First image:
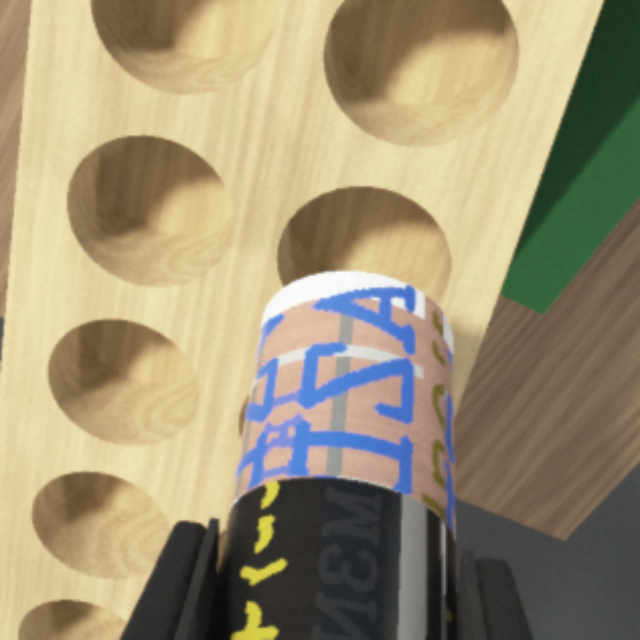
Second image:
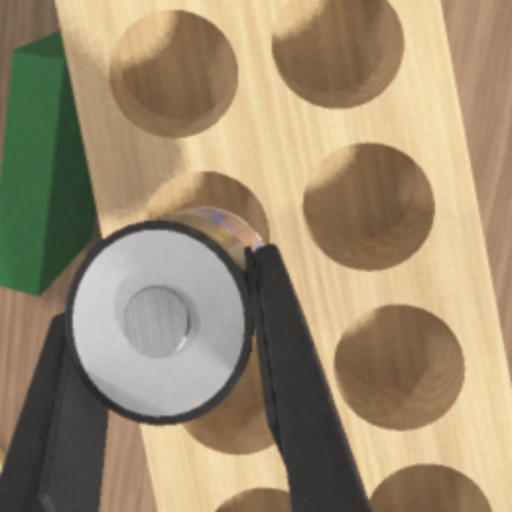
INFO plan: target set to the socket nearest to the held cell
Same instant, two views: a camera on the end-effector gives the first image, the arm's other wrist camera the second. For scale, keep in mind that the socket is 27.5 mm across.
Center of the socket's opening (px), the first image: [362, 264]
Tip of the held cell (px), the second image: [205, 278]
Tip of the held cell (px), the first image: [355, 332]
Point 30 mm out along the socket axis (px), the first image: [355, 382]

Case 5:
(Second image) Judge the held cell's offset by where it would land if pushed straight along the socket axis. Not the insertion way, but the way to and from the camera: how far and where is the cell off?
0.8 mm too far from the camera

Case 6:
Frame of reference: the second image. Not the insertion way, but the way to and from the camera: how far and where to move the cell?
0.8 mm closer to the camera

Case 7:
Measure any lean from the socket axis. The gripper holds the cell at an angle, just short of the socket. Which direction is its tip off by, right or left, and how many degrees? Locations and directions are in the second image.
Right, 7 degrees
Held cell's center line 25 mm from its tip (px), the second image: [185, 295]
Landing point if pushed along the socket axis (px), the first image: [360, 258]

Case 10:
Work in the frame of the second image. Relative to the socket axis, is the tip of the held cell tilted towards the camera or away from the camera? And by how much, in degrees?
16° away

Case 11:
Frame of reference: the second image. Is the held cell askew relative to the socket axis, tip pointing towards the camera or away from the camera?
Away
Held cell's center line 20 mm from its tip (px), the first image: [345, 463]
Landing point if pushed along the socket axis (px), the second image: [208, 238]
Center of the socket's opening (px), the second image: [204, 234]
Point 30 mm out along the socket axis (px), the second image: [199, 295]

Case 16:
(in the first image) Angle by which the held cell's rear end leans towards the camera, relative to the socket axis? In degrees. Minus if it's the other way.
-17

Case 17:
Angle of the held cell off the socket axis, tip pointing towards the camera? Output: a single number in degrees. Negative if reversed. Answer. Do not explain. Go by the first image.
+17

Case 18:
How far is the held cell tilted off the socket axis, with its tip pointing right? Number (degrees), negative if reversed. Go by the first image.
+1
